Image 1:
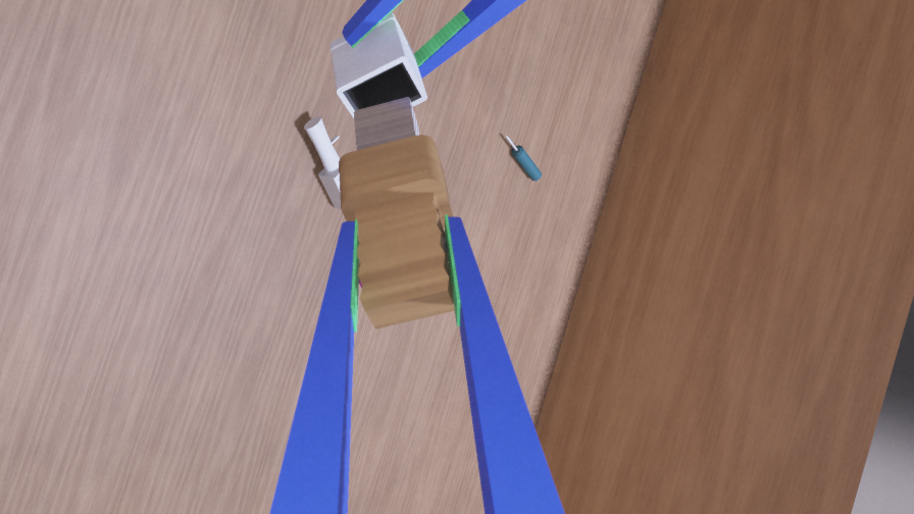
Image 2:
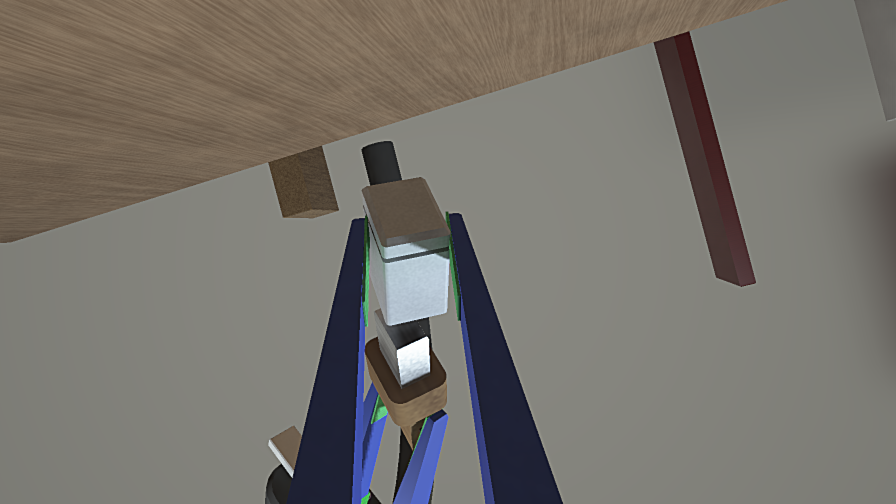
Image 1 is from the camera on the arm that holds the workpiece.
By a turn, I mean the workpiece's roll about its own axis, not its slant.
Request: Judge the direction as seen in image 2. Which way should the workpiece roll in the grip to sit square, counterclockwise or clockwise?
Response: counterclockwise
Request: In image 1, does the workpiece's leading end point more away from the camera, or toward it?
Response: away
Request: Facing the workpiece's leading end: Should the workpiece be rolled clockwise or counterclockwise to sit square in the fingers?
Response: counterclockwise
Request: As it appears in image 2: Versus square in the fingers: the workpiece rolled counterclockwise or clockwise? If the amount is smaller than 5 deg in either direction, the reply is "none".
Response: clockwise
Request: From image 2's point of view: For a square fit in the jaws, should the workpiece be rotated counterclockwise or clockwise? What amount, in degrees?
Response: 13.1 deg counterclockwise
